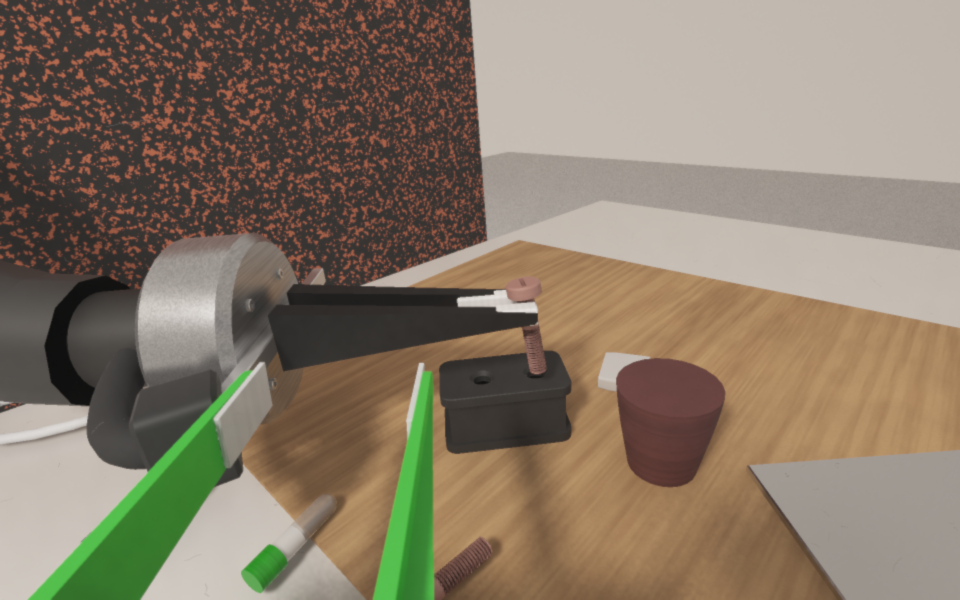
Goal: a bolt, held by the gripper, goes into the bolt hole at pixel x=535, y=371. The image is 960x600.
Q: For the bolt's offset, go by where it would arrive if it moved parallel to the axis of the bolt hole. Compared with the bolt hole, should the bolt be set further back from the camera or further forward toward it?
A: Further back
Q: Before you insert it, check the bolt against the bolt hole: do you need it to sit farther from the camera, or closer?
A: Farther
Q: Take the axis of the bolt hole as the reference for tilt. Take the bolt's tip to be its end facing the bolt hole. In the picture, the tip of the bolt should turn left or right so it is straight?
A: left
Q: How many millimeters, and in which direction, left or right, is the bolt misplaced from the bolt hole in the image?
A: 1.4 mm, right
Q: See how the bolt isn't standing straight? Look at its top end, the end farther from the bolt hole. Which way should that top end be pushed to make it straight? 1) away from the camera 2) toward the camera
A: 2
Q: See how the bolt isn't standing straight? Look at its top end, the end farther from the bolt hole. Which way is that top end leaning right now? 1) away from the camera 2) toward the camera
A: 1
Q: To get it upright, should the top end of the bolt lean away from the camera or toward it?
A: toward
